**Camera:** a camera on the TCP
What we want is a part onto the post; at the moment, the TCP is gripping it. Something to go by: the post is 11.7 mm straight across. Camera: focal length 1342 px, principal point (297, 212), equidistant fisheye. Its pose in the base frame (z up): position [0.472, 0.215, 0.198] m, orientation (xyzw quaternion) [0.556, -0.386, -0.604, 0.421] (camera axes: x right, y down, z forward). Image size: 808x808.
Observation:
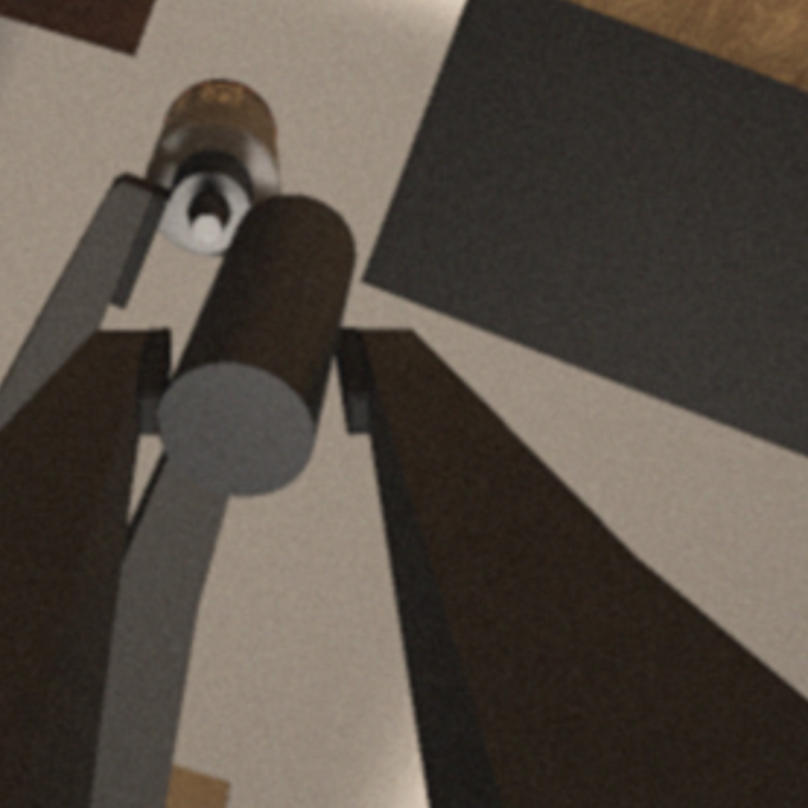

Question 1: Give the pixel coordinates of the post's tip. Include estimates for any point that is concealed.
(207, 229)
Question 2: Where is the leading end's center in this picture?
(294, 250)
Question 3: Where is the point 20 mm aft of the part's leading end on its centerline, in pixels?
(267, 334)
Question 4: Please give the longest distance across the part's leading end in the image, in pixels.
125
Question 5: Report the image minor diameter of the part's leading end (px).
111
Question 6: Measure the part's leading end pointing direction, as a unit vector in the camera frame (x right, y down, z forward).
[0.14, -0.40, 0.90]
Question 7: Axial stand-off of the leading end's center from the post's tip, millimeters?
Hard to tell from nearly end-on: about 6 to 24 mm. A side view would settle it.
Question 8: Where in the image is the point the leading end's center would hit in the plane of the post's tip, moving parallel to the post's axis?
(291, 227)
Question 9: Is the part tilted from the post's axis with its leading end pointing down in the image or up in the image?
up
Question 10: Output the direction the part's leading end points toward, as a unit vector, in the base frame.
[-0.94, 0.01, -0.35]
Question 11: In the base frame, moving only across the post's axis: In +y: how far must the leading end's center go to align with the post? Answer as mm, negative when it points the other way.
+9.7
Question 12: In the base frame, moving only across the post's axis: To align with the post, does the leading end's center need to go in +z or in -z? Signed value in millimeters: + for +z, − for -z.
+3.9
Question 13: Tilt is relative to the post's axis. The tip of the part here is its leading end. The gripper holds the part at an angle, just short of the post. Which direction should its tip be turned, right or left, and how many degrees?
Left, 10 degrees
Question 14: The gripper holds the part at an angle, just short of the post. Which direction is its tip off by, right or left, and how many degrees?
Right, 10 degrees
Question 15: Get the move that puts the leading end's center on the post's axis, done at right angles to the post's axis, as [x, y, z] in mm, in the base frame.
[0.6, 9.7, 3.9]
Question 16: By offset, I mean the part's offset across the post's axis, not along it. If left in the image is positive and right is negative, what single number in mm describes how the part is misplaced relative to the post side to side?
-10.5 mm
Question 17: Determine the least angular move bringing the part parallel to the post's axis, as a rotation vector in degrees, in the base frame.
[2, 13, -5]
